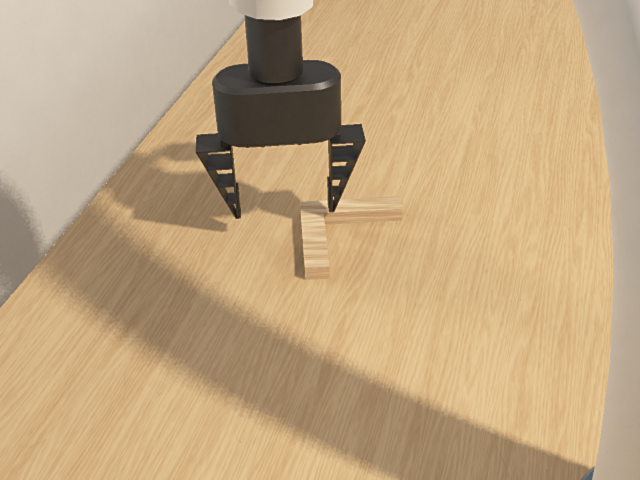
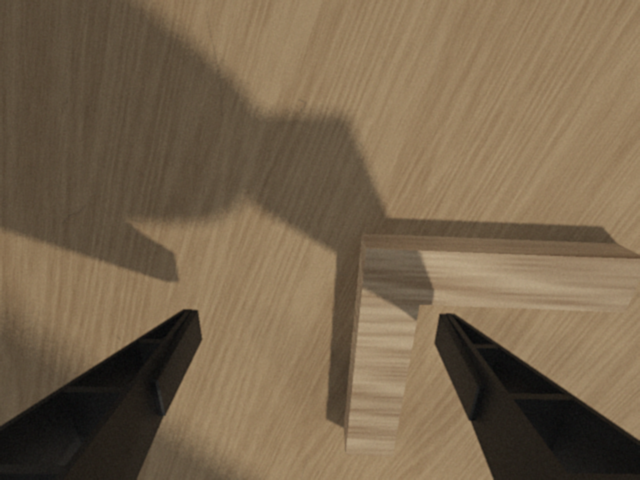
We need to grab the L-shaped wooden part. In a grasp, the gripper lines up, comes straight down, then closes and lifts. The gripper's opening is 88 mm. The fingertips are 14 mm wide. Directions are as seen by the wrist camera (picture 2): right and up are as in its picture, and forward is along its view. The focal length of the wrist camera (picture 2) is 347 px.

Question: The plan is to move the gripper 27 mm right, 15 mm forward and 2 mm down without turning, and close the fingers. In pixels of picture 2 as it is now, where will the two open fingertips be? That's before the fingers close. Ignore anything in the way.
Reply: [277, 320] and [489, 324]

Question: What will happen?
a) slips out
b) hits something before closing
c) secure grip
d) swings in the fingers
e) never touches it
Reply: c

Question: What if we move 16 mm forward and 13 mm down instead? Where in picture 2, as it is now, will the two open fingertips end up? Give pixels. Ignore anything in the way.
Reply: [213, 346] and [423, 349]

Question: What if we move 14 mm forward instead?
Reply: [212, 316] and [424, 319]

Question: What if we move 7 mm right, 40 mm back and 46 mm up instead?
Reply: [174, 184] and [514, 189]

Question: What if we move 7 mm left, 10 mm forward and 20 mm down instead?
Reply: [192, 368] and [411, 372]
